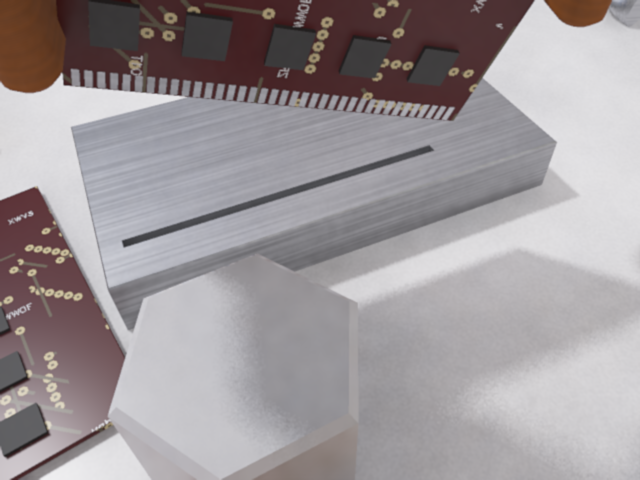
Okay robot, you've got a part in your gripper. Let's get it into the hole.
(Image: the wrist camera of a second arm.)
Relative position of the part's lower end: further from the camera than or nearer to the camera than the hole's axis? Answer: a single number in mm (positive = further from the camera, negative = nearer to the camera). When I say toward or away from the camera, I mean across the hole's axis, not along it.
-4
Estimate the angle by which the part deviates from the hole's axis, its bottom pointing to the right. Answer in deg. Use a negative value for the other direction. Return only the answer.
-17
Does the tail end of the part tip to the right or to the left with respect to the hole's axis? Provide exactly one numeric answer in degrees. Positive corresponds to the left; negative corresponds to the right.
-17
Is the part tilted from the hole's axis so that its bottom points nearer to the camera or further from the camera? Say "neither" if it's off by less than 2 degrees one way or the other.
further
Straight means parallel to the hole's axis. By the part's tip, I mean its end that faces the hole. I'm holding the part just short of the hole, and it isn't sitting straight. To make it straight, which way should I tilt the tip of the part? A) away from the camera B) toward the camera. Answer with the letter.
B
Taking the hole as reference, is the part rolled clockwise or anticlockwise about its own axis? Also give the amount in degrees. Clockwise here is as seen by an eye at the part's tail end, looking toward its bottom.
12 degrees clockwise
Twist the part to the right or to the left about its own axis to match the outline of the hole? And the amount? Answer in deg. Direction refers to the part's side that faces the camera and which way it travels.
12 degrees right
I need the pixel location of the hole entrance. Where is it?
[288, 192]
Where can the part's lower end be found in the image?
[281, 103]
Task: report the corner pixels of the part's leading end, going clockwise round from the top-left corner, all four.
[74, 80], [444, 115], [446, 121], [73, 87]
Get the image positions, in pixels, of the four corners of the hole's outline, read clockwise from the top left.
[125, 239], [426, 145], [431, 151], [127, 246]
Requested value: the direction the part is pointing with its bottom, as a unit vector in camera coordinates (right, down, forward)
[-0.29, 0.54, 0.79]
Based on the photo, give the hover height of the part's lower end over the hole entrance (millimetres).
27
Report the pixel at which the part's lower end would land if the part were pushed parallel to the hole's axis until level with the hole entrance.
[290, 205]
